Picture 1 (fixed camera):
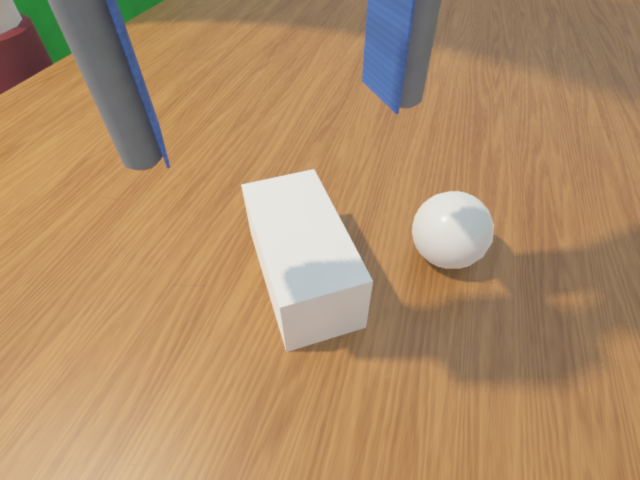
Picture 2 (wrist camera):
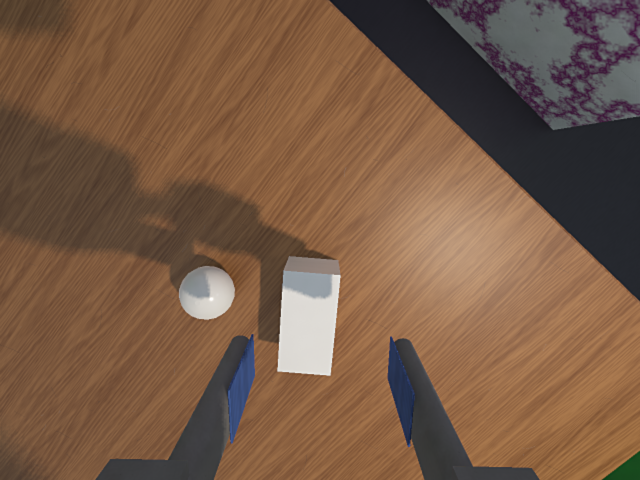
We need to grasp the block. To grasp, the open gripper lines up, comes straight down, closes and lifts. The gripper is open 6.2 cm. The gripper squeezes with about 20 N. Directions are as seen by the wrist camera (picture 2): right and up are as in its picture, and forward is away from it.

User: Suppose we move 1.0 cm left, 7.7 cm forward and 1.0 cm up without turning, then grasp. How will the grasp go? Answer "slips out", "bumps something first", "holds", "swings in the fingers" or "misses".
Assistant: holds

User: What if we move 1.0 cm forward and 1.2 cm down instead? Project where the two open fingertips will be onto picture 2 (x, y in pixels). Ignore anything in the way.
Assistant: [258, 372] and [384, 374]

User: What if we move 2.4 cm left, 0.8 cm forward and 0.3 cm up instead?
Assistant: [208, 343] and [336, 345]

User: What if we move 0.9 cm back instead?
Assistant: [250, 362] and [393, 365]

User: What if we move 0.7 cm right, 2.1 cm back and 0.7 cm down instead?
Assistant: [260, 392] and [416, 395]
